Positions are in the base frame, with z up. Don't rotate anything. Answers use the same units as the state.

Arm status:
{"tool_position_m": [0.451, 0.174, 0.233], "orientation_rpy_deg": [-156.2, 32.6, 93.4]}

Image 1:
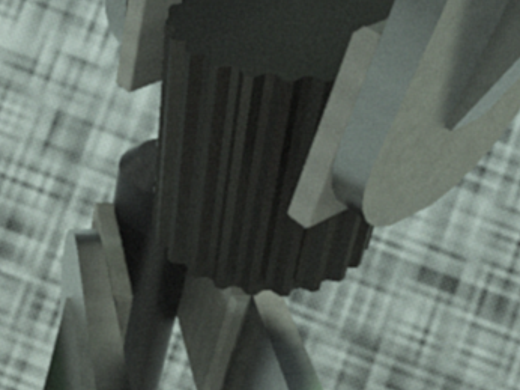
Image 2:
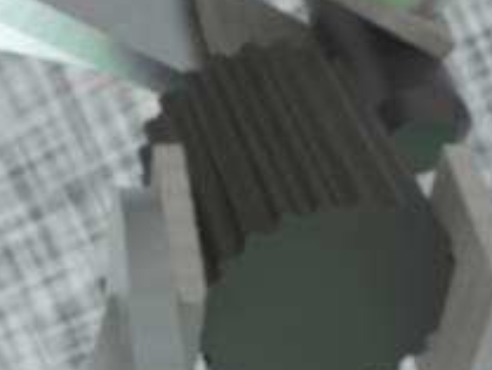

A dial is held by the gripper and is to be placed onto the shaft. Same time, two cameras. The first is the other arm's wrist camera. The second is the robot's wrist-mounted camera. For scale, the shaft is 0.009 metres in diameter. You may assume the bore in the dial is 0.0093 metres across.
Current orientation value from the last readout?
[-156.2, 32.6, 93.4]
